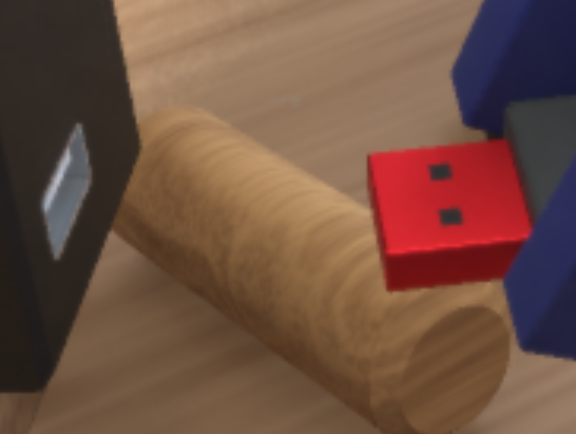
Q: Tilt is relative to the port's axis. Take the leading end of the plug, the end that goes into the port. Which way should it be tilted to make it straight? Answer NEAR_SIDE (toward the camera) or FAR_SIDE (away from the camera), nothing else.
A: FAR_SIDE
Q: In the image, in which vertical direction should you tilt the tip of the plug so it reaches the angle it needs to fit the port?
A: Up
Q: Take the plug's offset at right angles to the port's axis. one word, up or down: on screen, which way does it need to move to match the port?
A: up
